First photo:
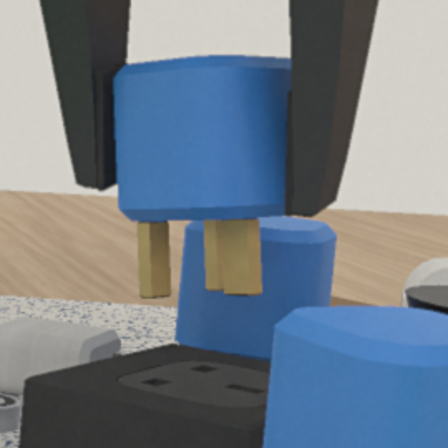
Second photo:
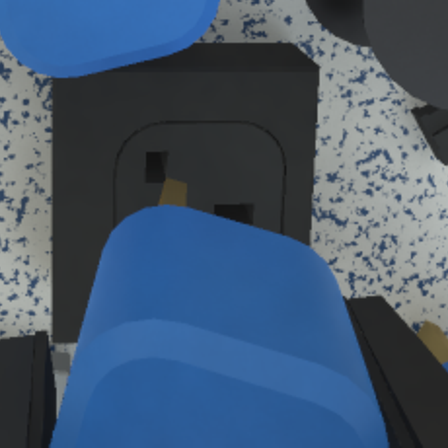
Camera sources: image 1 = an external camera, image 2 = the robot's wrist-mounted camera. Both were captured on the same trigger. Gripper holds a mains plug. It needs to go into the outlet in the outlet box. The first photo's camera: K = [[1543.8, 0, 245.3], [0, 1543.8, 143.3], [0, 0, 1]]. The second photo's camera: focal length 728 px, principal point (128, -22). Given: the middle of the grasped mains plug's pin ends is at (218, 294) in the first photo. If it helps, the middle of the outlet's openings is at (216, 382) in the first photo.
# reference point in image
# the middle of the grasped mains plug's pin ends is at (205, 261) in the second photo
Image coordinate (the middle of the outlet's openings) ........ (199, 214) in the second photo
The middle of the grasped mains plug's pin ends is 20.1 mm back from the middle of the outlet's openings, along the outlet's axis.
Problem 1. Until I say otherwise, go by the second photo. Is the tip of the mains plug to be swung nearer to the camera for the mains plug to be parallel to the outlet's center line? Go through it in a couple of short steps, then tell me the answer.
Tip at (205, 261)
30 mm back along its center line: (206, 366)
If it were straight, that would be at (238, 370)
The difference has a component of 10.8 px nearer to the camera
At about 6.05 px/mm, that's 10.8 / 6.05 = 1.8 mm
Its back end leans asin(1.8 / 30) = 3° that way, so its tip points further from the camera
So: Yes
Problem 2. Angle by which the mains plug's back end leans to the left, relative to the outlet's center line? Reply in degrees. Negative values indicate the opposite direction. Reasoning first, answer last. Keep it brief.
Tip at (205, 261)
30 mm back along its center line: (206, 366)
If it were straight, that would be at (238, 370)
The difference has a component of 29.5 px to the left
At about 6.74 px/mm, that's 29.5 / 6.74 = 4.4 mm
Its back end leans asin(4.4 / 30) = 8° that way, so its tip points to the right
So: +8
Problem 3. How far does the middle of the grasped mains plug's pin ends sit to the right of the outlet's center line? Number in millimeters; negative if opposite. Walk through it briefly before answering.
Tip at (205, 261), outlet at (199, 214)
Gap along the axis ≈ 20.1 mm
Pushed straight in, it lands at (190, 211)
Its miss has a component of 7.5 px to the left
Scale that way ≈ 4.62 px/mm
Offset = 7.5 / 4.62 = 1.6 mm
So: -1.6
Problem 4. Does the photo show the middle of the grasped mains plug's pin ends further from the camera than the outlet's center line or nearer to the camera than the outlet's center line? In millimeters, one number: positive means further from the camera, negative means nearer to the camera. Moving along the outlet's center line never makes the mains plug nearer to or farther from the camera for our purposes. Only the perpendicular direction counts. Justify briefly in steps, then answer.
The second photo: tip at (205, 261), outlet at (199, 214)
The first photo: tip at (218, 294), outlet at (216, 382)
Let g be the gap along the axis, d the offset away from the second photo's camera, and s the offset to the right in the second photo
s ≈ -1.6 mm
In the second photo it looks 8.3 mm out along the axis: 0.47 g + 0.88 d + 0.01 s = 8.3
In the first photo it looks 19.9 mm out along the axis: 0.98 g - 0.21 d - 0.04 s = 19.9
Solving: g = 20.0 mm, d = -1.2 mm
So: -1.2
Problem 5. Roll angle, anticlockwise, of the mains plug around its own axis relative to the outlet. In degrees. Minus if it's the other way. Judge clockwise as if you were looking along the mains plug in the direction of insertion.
-14
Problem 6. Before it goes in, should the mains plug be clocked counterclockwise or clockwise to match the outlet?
counterclockwise
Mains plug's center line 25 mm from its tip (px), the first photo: (214, 185)
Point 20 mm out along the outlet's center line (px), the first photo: (224, 296)
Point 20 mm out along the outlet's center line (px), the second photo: (215, 264)
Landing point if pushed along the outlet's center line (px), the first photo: (210, 380)
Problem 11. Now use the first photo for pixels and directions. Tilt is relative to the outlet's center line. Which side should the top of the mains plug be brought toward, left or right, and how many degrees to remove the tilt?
Right, 8°
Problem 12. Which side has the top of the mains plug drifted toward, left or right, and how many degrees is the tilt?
Left, 8°
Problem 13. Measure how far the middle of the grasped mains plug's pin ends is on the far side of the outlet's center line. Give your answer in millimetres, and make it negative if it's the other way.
+1.6
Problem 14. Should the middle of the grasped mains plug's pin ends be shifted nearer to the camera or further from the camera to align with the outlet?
Nearer
